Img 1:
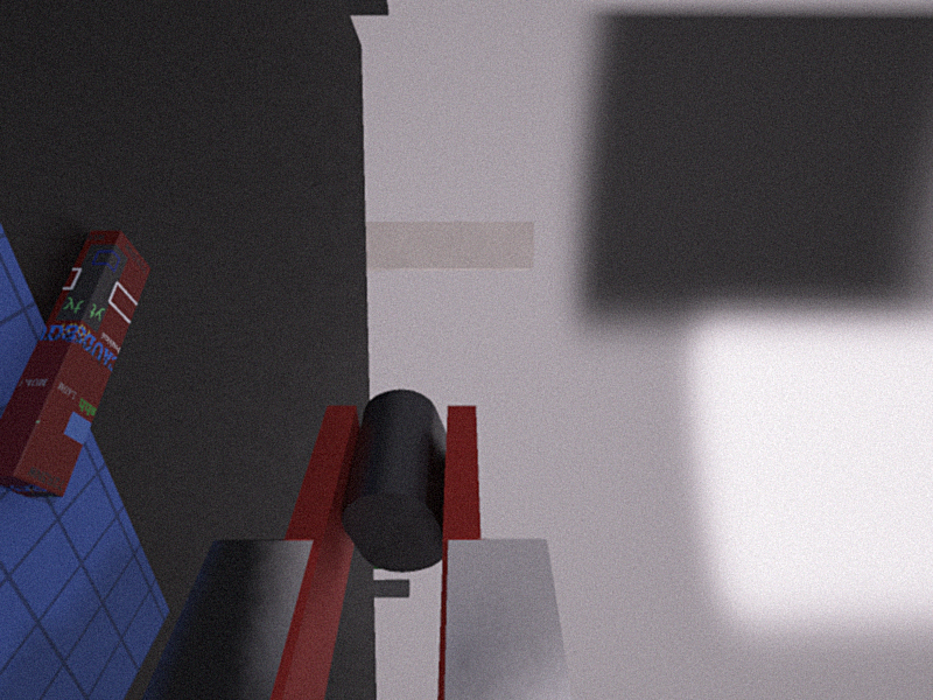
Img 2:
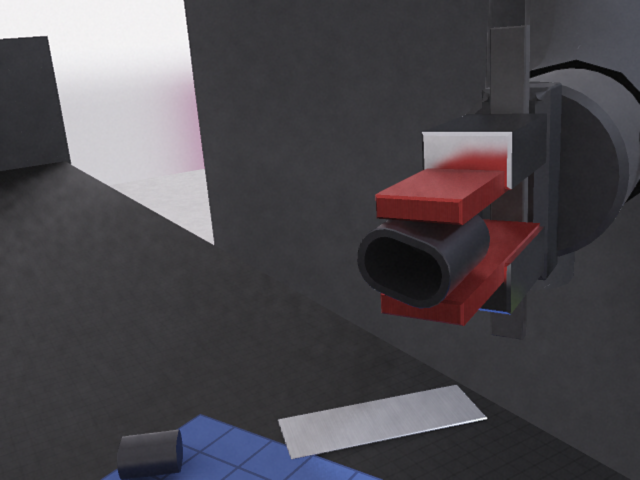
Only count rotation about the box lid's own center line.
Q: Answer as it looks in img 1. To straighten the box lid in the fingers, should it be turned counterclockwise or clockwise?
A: Clockwise

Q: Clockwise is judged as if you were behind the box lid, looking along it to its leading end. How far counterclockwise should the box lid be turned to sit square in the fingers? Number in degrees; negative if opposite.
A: -17

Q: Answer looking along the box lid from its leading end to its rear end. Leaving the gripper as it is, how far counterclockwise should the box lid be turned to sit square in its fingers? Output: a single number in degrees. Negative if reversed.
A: +17
